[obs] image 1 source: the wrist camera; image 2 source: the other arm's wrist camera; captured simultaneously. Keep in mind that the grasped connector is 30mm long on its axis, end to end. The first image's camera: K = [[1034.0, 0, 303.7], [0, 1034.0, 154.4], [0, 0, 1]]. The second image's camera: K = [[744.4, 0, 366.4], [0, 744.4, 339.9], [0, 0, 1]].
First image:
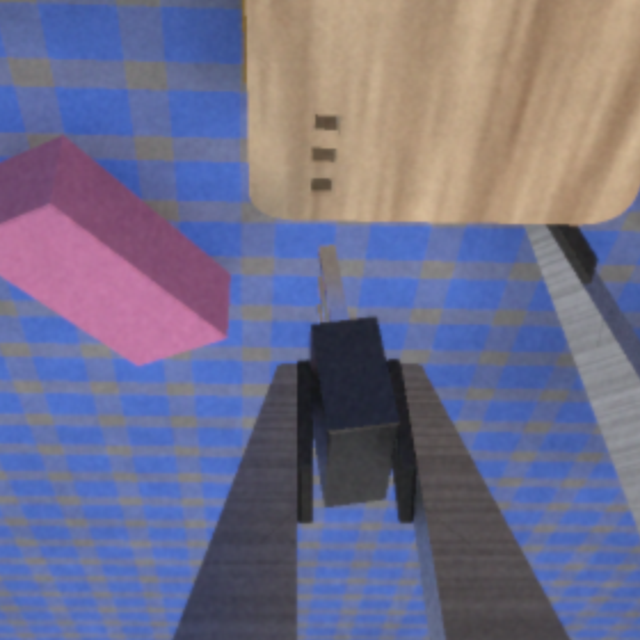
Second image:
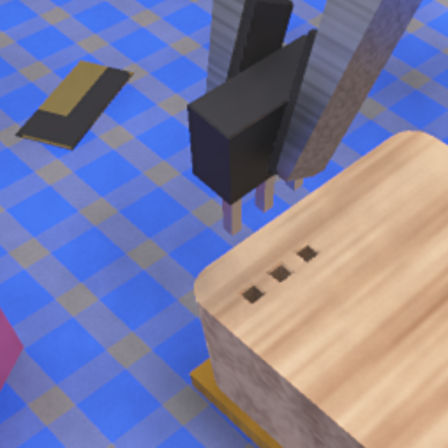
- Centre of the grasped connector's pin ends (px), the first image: (325, 280)
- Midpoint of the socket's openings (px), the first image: (324, 156)
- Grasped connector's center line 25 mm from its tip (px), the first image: (353, 434)
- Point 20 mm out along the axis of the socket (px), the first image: (326, 260)
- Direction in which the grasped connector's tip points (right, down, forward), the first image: [-0.14, -0.77, 0.63]
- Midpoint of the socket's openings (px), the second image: (280, 272)
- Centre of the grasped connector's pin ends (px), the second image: (264, 206)
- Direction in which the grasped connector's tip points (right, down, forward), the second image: [-0.14, 0.48, 0.86]
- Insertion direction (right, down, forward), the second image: [-0.04, 0.56, 0.83]
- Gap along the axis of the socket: 21.8 mm
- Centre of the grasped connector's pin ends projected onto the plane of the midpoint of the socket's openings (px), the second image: (271, 279)
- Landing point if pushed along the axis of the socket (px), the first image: (323, 167)
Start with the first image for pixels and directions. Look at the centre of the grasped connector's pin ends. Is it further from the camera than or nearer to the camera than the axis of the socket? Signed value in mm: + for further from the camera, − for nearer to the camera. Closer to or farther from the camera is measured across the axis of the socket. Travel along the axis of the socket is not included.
2.6
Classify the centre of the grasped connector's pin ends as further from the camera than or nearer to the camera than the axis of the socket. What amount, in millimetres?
Further, 2.6 mm
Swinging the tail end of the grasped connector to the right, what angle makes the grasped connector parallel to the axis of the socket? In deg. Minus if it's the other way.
-8
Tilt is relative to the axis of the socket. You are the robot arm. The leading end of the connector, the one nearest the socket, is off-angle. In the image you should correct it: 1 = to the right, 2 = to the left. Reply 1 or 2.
1
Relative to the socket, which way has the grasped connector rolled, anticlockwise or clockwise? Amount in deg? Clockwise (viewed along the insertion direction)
Anticlockwise, 2°
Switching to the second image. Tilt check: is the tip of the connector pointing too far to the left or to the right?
left
